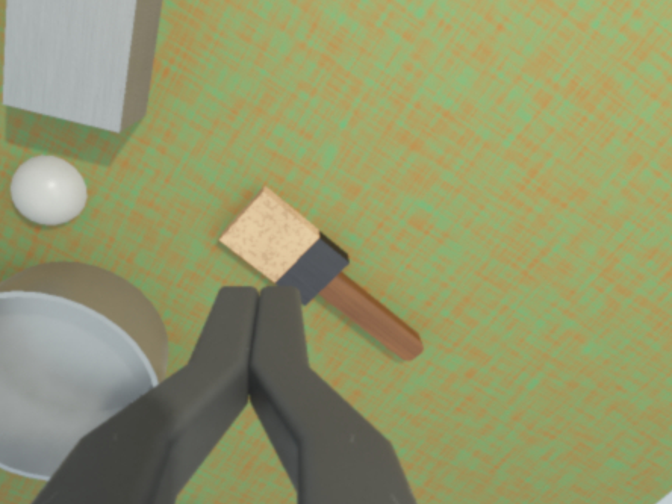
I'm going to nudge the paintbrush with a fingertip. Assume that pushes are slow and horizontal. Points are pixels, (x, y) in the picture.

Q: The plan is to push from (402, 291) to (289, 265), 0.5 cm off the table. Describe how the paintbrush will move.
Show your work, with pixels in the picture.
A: In the picture, it goes mostly left.
The center of mass is at (319, 274).
The push's line passes through the center of mass.
Pushing left, through the center of mass, slides it with almost no turn.
Answer: It slides along with almost no turn.
